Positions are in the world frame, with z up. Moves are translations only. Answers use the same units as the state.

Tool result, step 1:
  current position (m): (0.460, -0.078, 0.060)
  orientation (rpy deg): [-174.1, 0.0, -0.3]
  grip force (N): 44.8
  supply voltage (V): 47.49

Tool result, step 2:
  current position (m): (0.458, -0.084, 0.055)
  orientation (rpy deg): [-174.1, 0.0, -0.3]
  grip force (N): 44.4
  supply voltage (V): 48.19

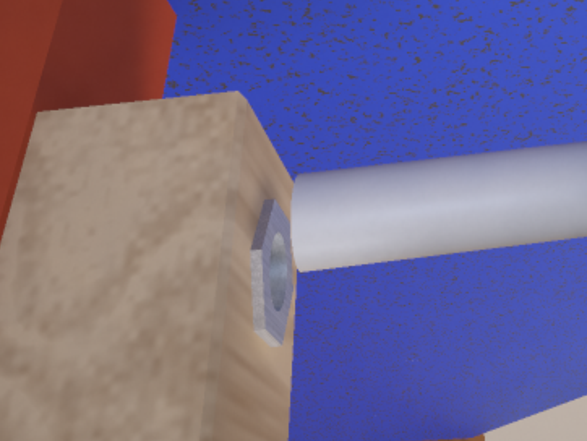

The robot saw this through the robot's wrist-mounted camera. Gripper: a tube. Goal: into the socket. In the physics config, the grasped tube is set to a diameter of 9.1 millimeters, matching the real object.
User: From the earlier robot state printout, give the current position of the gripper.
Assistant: (0.458, -0.084, 0.055)
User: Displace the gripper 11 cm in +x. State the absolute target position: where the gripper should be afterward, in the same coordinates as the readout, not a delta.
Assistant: (0.568, -0.084, 0.055)
